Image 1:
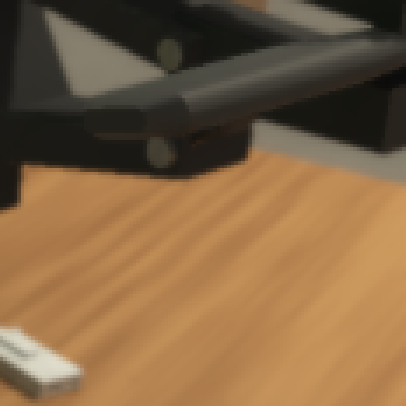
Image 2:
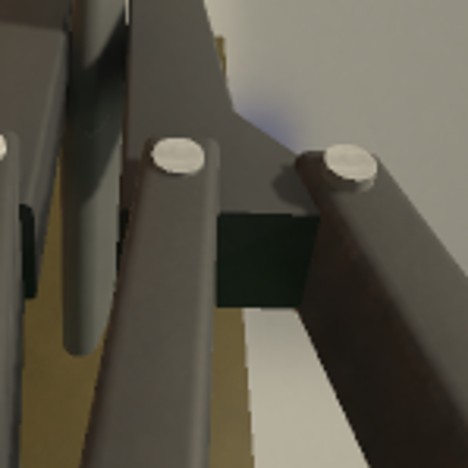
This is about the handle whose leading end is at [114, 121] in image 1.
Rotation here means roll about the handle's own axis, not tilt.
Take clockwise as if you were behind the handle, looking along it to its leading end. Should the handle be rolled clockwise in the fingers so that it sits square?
no
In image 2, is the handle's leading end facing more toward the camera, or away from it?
away
